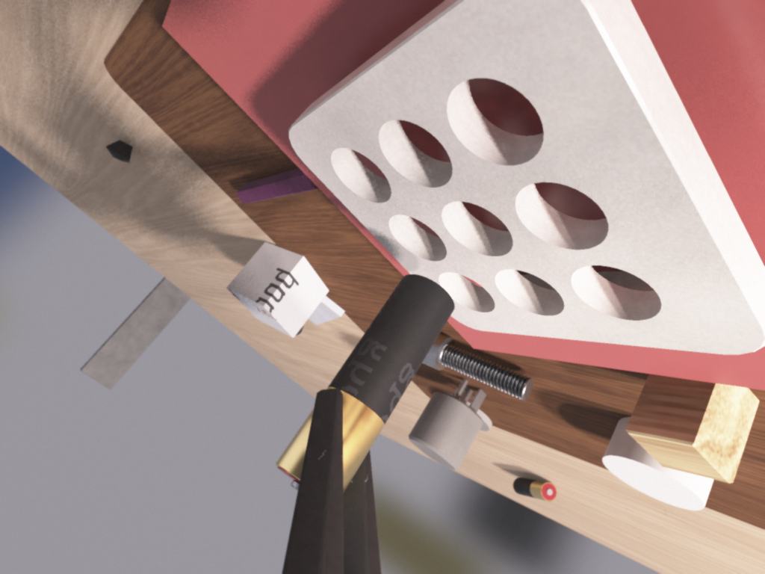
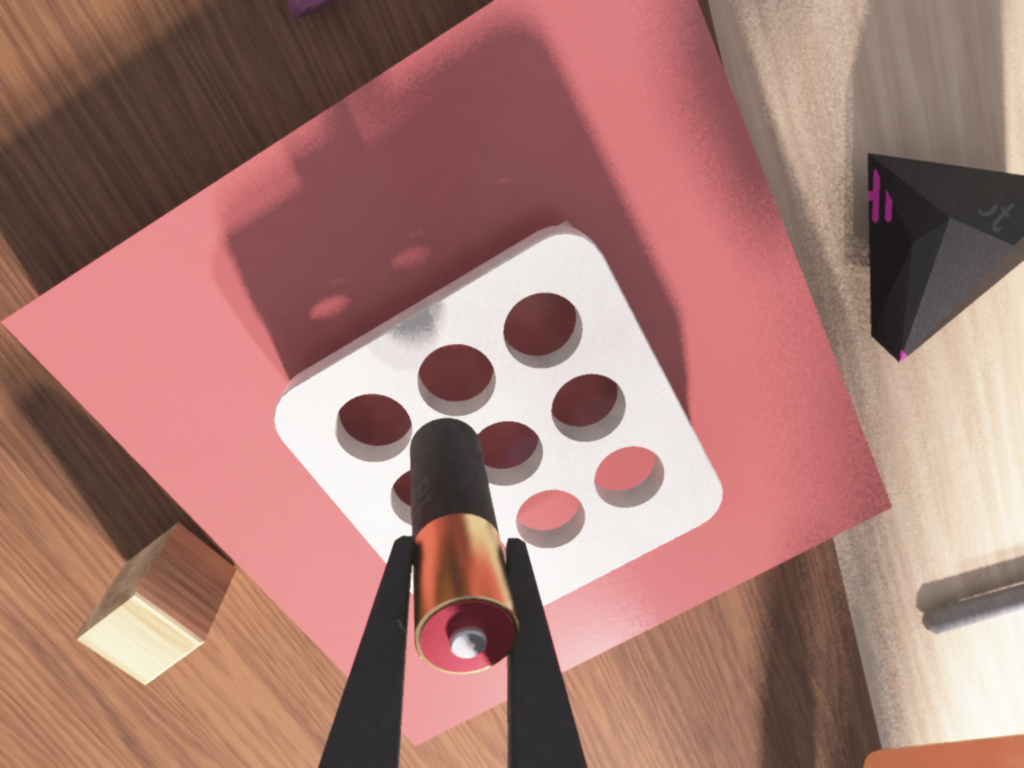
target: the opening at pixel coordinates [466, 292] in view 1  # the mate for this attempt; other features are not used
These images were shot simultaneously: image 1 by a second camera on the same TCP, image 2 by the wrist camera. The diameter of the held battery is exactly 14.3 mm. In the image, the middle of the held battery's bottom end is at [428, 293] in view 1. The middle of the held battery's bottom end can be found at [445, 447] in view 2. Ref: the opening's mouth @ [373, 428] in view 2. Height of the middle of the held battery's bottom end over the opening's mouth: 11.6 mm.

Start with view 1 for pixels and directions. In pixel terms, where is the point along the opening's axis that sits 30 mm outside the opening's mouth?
[407, 386]
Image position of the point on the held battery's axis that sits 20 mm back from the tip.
[384, 361]
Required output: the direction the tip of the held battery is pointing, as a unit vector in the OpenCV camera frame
[0.52, -0.75, 0.41]
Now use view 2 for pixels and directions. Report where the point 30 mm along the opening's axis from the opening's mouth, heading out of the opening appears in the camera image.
[356, 506]
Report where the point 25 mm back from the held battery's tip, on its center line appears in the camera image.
[454, 523]
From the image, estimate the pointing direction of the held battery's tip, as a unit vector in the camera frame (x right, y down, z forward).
[-0.15, -0.43, 0.89]
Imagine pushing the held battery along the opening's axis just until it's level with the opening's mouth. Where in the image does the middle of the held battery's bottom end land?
[445, 422]
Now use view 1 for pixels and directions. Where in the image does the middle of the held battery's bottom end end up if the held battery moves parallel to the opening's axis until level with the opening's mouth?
[452, 256]
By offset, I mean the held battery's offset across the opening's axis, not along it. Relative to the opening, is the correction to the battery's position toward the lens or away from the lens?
Away from the lens
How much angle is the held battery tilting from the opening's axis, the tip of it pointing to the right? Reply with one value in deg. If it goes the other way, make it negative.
-1
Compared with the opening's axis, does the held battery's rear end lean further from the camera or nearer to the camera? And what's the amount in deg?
4° nearer
